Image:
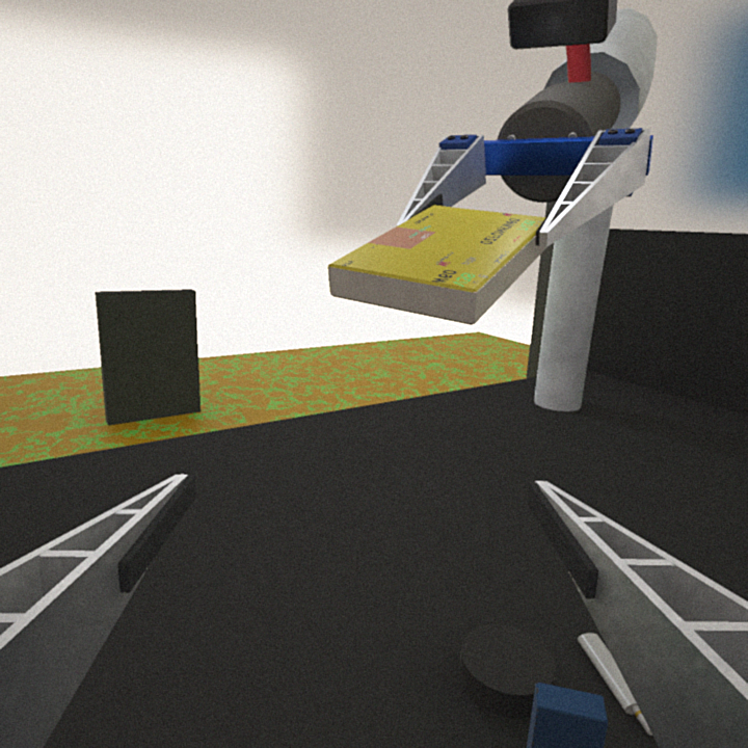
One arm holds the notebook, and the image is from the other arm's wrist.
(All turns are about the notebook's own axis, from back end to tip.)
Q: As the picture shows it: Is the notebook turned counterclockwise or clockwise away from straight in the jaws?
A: clockwise
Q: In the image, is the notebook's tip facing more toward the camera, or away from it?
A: toward
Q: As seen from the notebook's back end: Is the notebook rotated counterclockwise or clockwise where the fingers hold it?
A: counterclockwise
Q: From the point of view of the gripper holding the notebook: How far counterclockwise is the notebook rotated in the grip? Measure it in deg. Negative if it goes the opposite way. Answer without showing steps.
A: 4
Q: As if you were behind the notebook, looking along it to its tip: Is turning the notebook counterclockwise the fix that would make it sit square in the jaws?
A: no
